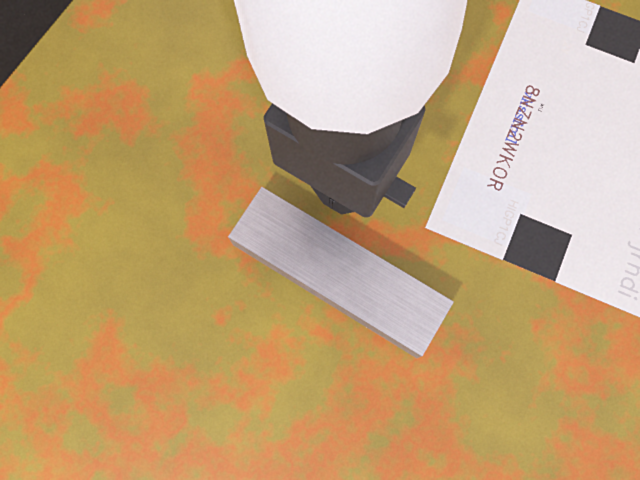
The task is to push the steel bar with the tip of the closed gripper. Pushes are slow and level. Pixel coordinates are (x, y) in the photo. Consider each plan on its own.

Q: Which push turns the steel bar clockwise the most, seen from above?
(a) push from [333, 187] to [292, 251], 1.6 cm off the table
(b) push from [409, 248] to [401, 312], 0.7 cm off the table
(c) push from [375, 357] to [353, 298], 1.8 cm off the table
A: (b)
